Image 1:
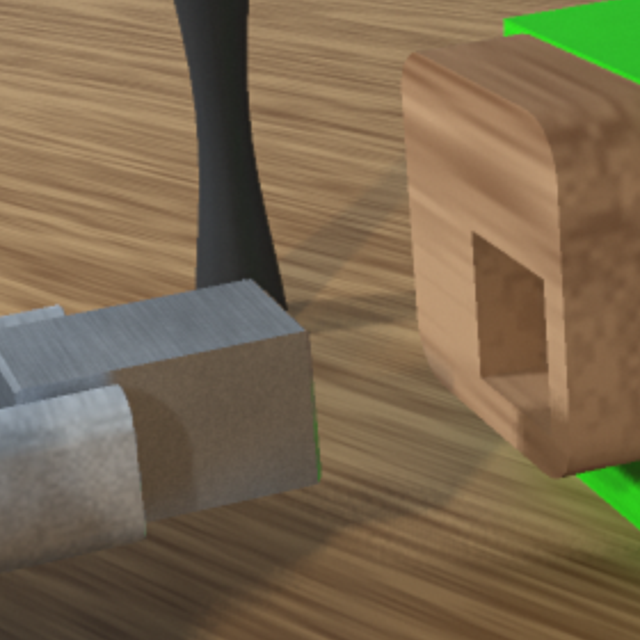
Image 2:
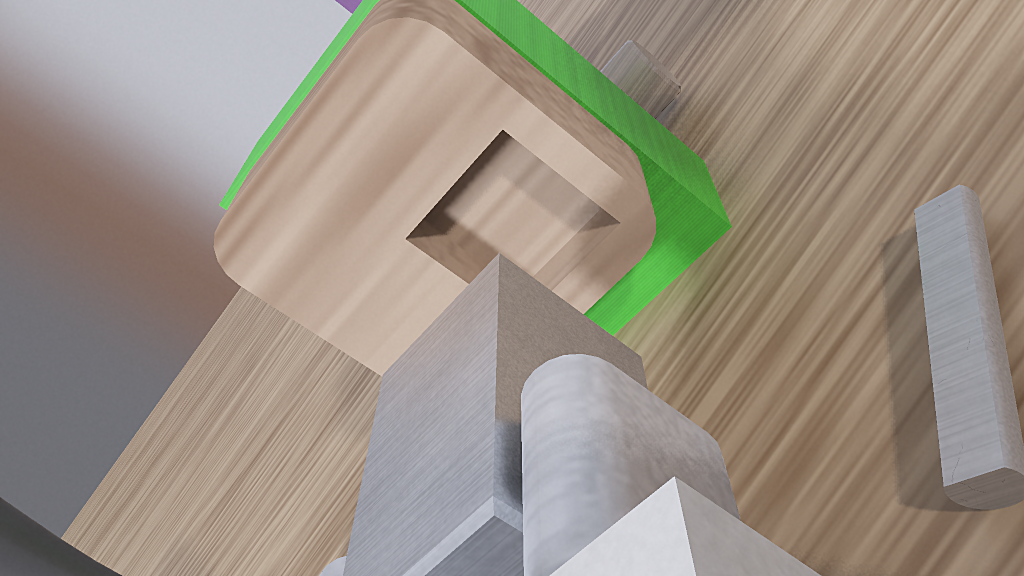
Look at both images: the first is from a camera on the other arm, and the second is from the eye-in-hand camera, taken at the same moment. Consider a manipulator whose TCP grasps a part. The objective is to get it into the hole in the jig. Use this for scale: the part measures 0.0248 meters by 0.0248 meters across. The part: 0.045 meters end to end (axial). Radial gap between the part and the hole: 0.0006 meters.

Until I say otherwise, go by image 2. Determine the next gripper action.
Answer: It's lined up and straight, so push it straight in.
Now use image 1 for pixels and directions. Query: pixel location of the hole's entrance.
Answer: (510, 331)
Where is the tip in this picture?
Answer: (289, 377)
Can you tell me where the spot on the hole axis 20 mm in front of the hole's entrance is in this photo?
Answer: (392, 355)
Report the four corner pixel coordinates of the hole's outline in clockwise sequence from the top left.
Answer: (471, 230), (543, 279), (551, 437), (480, 378)
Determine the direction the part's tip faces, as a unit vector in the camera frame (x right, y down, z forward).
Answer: [0.96, -0.17, 0.23]
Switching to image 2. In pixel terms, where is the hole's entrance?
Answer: (512, 231)
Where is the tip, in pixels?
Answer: (511, 361)
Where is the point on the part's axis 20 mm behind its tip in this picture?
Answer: (510, 461)
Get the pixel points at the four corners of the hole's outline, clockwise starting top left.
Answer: (502, 129), (620, 223), (521, 321), (405, 238)
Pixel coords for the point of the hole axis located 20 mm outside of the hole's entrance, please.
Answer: (511, 293)
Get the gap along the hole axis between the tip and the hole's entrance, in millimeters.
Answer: 37
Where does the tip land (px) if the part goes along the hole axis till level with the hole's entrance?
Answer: (512, 233)
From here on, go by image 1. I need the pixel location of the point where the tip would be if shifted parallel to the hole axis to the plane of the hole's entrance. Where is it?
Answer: (509, 331)
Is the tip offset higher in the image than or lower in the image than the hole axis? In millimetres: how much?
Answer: 0 mm
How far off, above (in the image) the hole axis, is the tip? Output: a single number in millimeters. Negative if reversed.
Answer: 0
